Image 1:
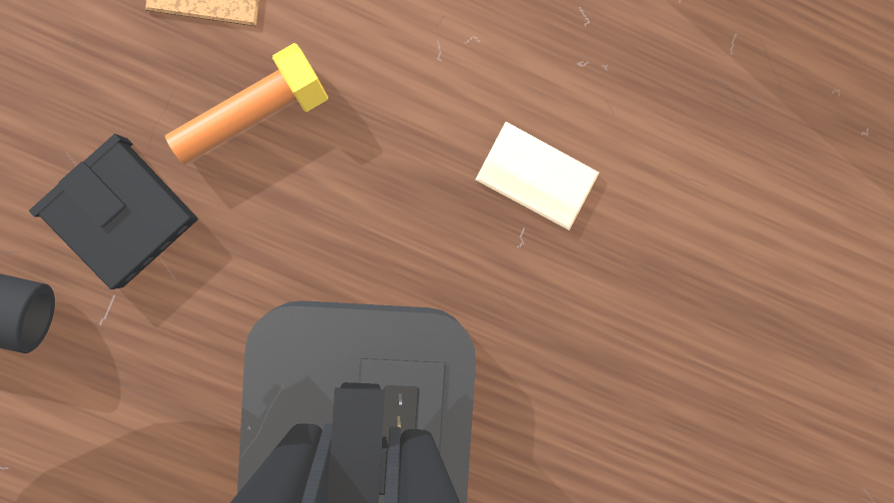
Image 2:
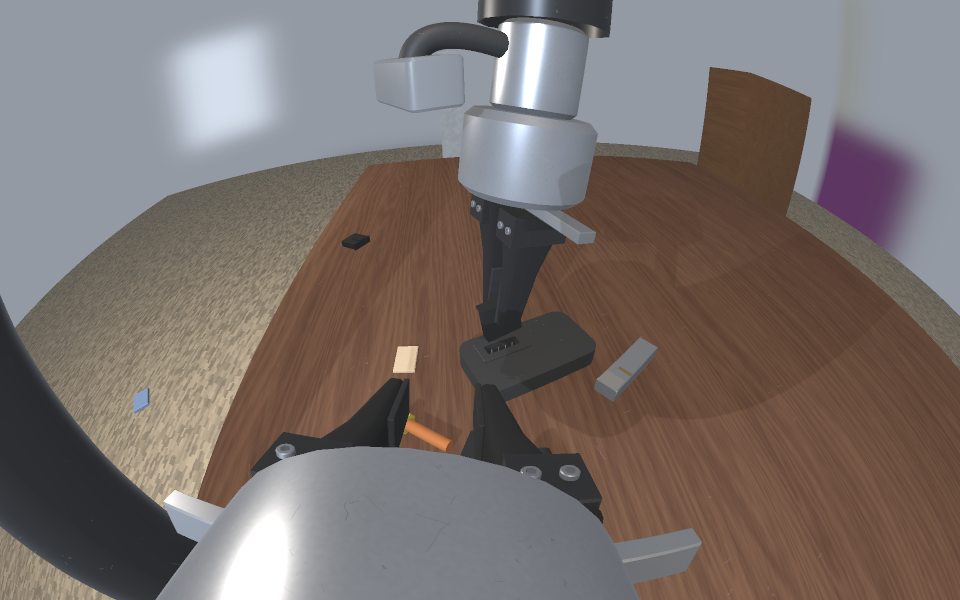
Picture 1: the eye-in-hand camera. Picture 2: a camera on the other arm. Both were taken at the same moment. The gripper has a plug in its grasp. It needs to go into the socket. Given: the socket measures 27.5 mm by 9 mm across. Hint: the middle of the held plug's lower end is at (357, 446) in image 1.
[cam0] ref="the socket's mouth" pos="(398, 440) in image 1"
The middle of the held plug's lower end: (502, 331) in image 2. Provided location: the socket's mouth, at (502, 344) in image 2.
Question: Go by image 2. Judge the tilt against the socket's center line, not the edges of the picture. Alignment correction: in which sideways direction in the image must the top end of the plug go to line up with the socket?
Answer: Right

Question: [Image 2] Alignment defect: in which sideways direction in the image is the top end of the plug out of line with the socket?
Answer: Left

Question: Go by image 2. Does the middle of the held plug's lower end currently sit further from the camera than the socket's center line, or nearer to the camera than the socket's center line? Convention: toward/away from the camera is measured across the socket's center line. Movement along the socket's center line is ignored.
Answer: nearer

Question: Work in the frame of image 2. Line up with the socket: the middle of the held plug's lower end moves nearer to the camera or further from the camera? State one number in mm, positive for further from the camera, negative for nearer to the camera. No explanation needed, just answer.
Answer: 10.7

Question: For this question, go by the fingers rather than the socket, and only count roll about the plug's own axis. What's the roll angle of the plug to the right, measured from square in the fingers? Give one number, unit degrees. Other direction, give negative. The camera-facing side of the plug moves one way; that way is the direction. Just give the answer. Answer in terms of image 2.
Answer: 0
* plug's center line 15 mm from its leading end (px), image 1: (356, 458)
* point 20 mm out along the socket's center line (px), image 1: (399, 466)
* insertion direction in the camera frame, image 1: [-0.07, -0.04, 1.00]
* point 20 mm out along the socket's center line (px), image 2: (502, 324)
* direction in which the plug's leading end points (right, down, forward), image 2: [0.16, 0.78, 0.61]
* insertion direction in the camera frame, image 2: [0.02, 0.81, 0.58]
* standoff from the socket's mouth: 22.5 mm
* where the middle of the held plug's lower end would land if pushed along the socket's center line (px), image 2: (502, 354)
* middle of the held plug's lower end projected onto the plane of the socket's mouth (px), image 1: (361, 419)

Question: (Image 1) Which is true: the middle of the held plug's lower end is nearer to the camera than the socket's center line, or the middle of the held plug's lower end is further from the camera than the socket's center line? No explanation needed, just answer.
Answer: nearer
